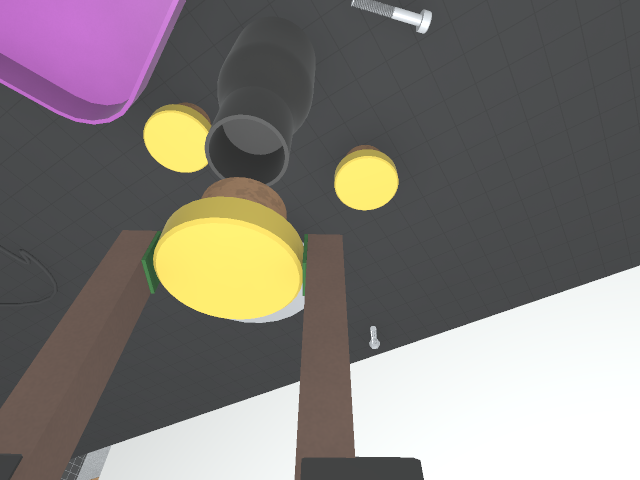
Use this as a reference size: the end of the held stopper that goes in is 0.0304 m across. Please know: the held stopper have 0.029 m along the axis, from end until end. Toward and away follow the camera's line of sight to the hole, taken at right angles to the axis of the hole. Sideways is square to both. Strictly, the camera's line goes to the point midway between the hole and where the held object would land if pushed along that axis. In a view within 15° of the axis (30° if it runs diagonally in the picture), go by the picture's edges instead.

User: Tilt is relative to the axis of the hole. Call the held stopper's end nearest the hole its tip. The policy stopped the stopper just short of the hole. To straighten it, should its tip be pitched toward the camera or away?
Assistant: Its tip should be pitched away from the camera.
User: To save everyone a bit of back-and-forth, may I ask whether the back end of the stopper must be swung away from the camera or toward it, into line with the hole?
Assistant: Toward
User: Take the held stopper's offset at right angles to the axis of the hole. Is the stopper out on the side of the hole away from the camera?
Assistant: No
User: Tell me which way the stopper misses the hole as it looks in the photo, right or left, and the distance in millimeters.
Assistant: Right, 4.5 millimeters
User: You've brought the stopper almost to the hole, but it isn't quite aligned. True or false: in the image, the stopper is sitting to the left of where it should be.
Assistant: False
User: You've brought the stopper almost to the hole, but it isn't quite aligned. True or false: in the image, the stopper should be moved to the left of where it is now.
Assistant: True
